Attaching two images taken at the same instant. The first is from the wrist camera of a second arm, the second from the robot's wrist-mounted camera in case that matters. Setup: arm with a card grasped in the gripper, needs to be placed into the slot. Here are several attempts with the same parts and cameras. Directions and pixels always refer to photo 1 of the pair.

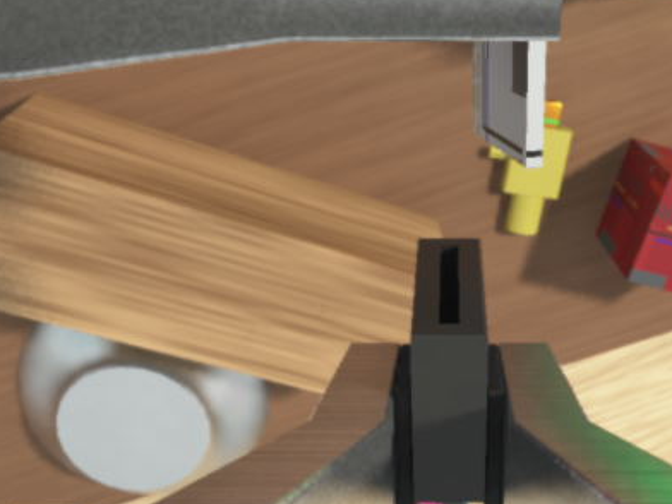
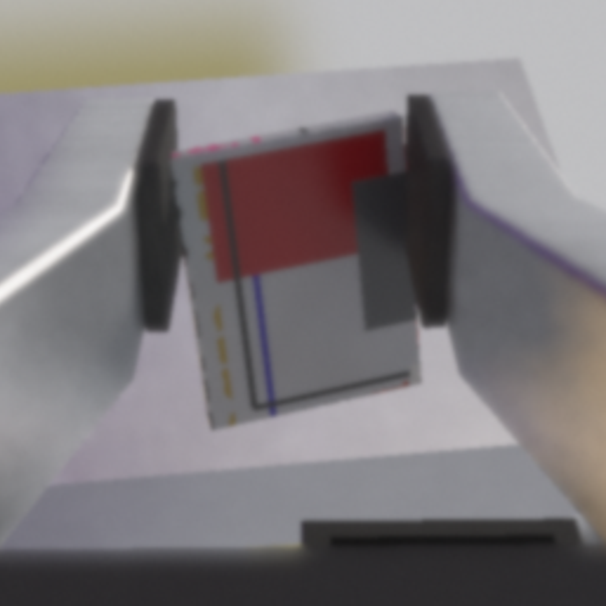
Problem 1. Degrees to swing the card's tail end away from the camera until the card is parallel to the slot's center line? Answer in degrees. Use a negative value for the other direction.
-5

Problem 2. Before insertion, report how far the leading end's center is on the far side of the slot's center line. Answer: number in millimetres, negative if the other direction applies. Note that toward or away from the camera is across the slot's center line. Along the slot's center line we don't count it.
13.7

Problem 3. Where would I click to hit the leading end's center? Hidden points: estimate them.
(505, 149)

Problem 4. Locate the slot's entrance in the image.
(449, 281)

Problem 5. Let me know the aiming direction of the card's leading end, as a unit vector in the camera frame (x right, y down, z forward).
[0.02, 0.90, 0.44]

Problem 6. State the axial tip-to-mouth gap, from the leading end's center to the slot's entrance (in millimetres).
13.1

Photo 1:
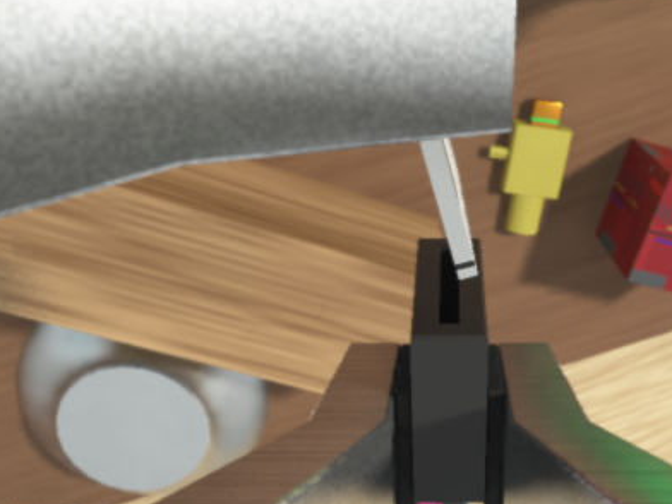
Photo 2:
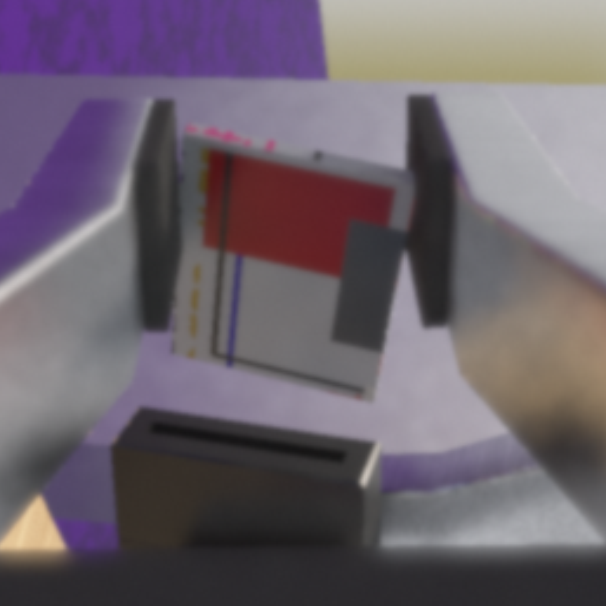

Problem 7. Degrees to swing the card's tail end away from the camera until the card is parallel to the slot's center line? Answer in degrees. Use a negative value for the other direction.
11

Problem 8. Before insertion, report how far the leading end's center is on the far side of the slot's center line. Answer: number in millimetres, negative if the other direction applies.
-3.4

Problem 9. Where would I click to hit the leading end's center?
(458, 222)

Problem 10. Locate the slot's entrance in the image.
(449, 281)

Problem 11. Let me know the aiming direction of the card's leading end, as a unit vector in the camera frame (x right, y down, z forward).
[0.24, 0.72, 0.65]

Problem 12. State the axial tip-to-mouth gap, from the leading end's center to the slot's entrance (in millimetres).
9.1

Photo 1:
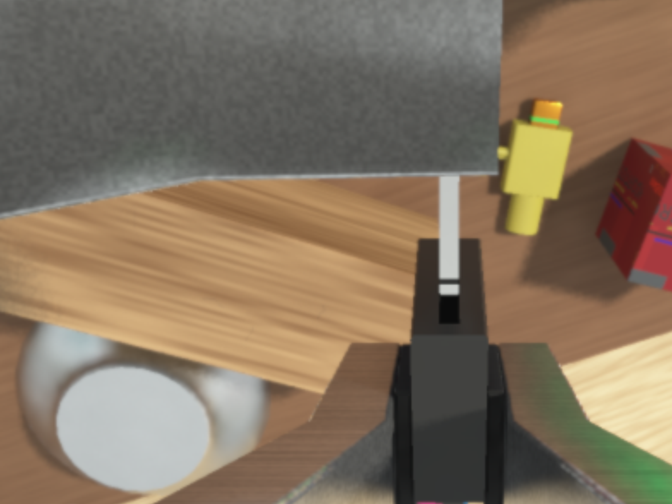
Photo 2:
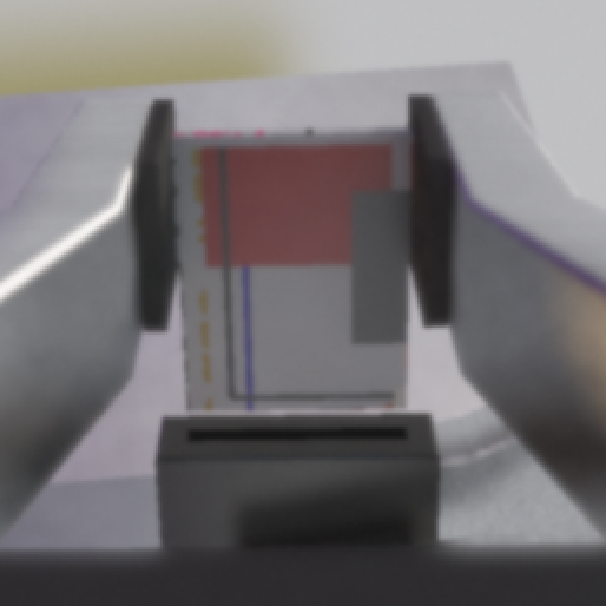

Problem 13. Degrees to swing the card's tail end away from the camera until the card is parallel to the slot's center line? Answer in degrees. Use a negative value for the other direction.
0

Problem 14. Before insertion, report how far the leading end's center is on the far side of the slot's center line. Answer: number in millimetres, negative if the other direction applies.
0.0

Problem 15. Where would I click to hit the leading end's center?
(449, 255)

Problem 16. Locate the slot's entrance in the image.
(449, 281)

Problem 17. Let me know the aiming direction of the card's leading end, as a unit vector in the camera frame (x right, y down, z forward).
[0.00, 0.86, 0.52]

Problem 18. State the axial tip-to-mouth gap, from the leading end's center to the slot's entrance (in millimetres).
3.6
